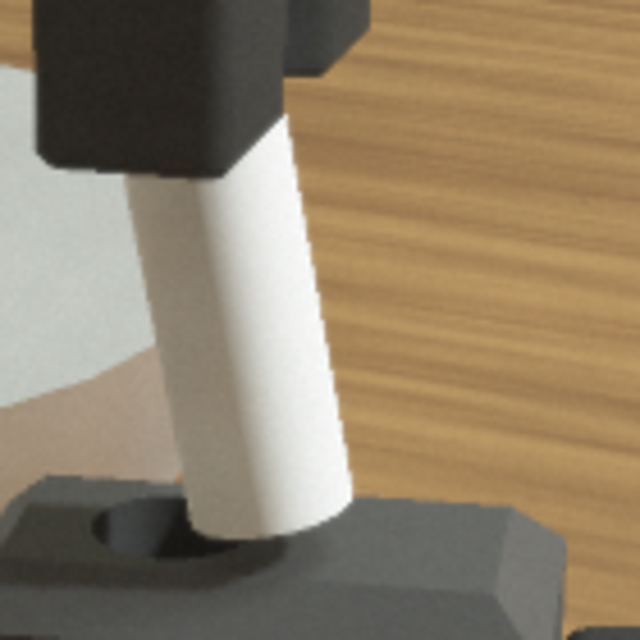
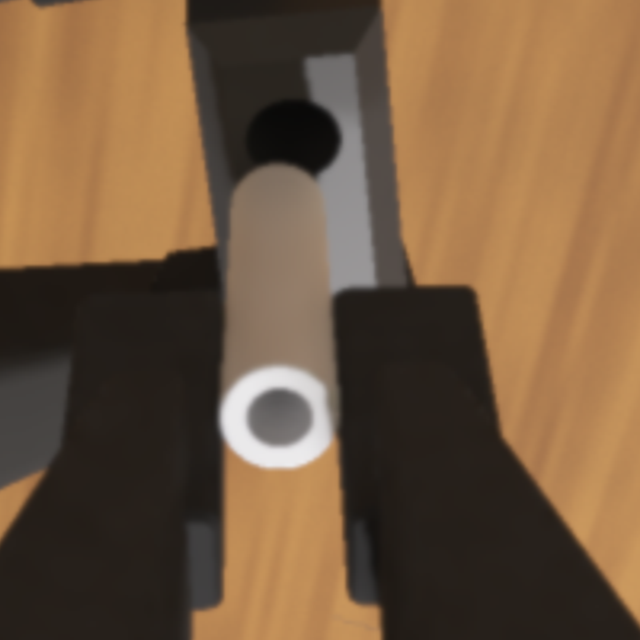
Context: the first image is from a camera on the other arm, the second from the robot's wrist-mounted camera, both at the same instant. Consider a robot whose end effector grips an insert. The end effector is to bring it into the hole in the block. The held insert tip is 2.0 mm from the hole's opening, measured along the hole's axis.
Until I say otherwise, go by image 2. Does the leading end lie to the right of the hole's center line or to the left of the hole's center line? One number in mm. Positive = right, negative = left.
-1.4
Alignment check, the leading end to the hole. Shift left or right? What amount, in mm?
Right, 1.4 mm
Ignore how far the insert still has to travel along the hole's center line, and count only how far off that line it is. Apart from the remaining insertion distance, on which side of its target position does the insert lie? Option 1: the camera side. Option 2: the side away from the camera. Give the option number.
2
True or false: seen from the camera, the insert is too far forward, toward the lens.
False
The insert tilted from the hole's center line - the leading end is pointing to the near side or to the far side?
Far side
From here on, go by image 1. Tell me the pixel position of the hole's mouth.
x=172, y=526
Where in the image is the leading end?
x=271, y=506
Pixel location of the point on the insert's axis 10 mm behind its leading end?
x=230, y=289
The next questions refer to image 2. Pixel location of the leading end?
x=278, y=208
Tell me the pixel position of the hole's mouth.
x=293, y=140
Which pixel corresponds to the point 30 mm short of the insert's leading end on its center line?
x=279, y=403
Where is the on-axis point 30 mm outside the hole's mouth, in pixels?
x=304, y=396
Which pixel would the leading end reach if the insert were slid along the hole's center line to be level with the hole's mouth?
x=277, y=193
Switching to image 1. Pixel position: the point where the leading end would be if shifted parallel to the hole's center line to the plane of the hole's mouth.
x=271, y=548
